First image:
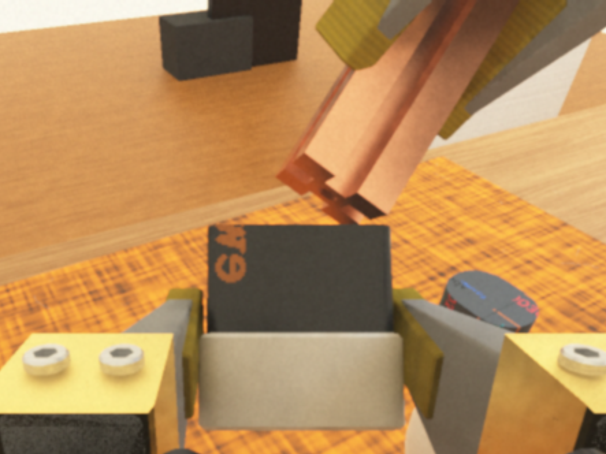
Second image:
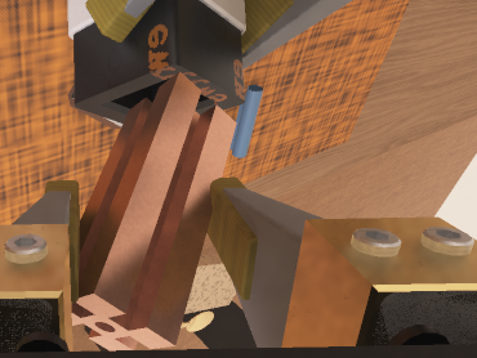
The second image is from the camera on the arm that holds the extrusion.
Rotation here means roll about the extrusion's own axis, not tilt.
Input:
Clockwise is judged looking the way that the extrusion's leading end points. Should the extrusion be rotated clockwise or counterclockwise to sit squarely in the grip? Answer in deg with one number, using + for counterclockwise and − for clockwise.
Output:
35
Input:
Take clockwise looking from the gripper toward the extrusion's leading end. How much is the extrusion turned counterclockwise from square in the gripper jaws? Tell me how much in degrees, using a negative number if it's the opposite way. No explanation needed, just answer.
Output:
-35
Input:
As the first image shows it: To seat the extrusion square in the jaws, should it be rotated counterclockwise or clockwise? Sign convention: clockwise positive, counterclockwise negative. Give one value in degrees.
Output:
35
